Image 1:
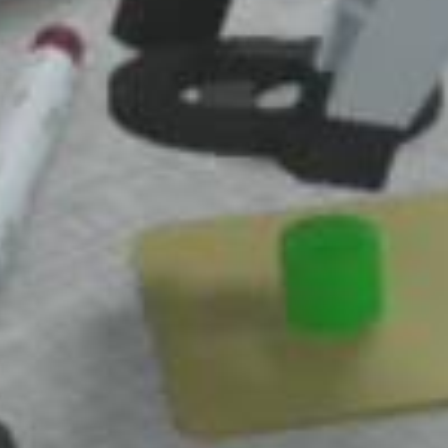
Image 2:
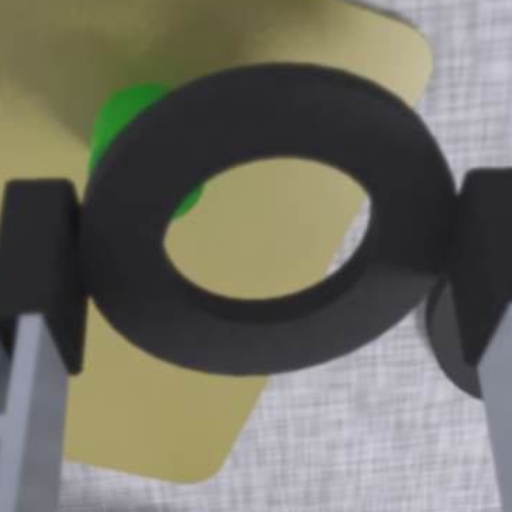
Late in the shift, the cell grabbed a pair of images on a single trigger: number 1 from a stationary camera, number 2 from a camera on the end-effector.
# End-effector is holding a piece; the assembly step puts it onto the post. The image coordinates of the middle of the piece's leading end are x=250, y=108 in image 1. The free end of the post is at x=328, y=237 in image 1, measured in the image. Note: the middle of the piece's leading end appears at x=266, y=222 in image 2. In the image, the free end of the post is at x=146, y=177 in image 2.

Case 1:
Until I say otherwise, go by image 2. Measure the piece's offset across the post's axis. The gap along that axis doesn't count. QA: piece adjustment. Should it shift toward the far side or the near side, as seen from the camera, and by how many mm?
Far side, 4.3 mm

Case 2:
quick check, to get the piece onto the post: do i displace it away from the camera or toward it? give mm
away from the camera, 4.3 mm

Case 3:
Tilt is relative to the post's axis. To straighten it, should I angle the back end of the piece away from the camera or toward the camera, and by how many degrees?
Toward the camera, 5 degrees

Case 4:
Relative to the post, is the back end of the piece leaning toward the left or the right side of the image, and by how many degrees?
Toward the right side, 3 degrees

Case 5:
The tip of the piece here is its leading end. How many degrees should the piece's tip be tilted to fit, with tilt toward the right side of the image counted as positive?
3°

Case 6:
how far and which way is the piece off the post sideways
17.4 mm right
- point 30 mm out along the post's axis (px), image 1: x=318, y=89
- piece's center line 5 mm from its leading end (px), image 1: x=250, y=82
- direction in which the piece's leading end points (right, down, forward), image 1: [-0.05, 0.91, 0.41]
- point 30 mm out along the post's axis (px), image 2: x=140, y=296
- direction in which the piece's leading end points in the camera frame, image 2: [-0.13, -0.57, 0.81]
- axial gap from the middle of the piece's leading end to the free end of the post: 20.9 mm
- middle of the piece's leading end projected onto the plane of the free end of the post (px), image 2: x=254, y=148
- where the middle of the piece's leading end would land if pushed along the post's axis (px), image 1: x=259, y=209
